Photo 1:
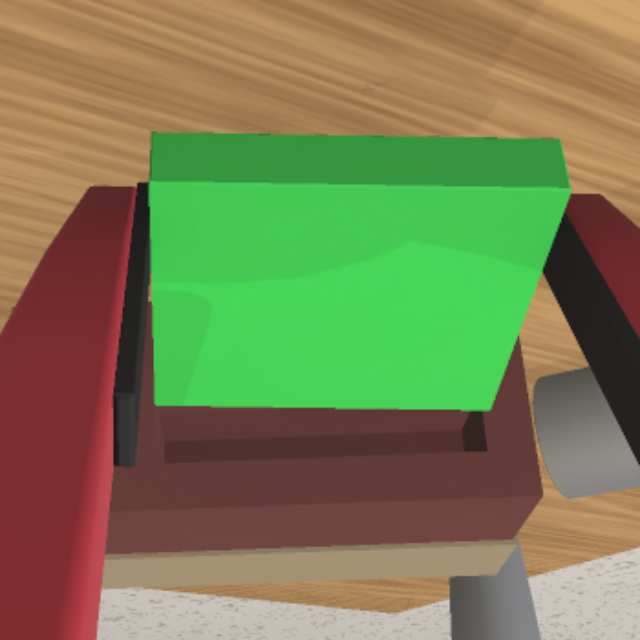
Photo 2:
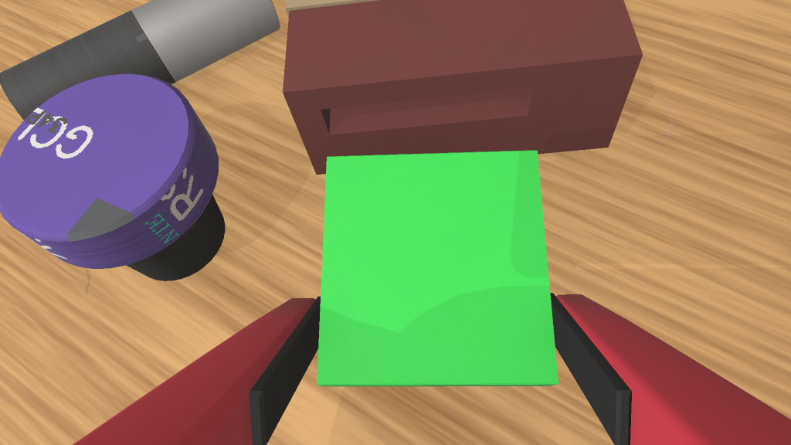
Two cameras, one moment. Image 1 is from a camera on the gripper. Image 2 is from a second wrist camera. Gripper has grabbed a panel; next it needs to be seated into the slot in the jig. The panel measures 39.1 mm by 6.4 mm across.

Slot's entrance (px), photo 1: [319, 426]
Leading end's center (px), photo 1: [321, 384]
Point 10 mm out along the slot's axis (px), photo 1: [323, 399]
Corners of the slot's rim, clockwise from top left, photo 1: [156, 401], [479, 389], [487, 451], [156, 463]
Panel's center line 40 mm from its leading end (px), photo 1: [356, 169]
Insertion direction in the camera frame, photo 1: [0.04, 0.48, 0.88]
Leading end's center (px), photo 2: [430, 160]
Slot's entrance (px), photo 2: [426, 112]
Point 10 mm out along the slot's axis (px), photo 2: [429, 153]
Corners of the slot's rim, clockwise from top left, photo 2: [320, 109], [532, 87], [528, 115], [329, 135]
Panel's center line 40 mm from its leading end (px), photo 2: [435, 376]
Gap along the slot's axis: 10.4 mm
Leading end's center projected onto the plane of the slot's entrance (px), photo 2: [427, 118]
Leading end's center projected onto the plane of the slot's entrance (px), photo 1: [317, 413]
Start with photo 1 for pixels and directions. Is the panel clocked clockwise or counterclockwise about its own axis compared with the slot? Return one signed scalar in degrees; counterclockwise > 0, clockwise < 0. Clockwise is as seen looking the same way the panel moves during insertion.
-2
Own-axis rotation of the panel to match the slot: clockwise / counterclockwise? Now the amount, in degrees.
Counterclockwise, 2°
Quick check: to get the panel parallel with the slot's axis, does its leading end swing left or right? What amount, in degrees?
Right, 1°
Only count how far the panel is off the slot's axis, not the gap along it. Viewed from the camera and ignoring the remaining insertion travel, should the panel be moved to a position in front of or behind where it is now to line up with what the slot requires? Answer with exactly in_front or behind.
in_front
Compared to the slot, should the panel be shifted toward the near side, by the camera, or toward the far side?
Toward the near side, 1.6 mm.
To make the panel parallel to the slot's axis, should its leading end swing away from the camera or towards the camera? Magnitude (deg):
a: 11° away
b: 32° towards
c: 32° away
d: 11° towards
a
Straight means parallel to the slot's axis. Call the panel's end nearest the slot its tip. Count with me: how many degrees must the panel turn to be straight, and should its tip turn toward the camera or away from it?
11 degrees, away from the camera.
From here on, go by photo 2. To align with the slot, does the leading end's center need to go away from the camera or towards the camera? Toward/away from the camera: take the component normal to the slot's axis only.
Towards
